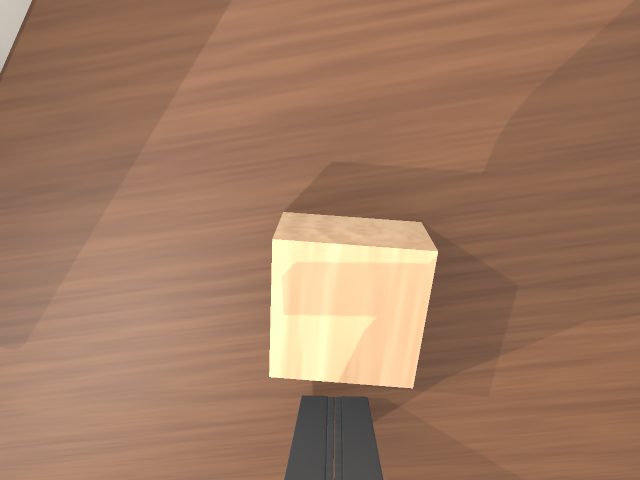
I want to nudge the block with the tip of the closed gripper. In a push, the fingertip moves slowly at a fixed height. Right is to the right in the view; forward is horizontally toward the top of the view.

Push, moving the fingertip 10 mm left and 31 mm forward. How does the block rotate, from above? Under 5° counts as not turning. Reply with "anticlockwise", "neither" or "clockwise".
clockwise

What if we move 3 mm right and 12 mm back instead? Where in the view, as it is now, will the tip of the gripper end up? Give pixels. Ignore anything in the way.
(344, 448)
